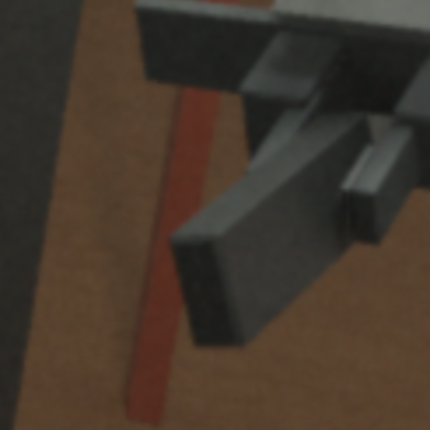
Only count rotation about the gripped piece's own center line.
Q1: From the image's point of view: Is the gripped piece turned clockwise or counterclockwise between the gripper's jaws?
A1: Counterclockwise
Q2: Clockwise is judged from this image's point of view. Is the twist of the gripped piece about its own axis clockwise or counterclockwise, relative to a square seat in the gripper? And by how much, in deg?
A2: Counterclockwise, 13 degrees
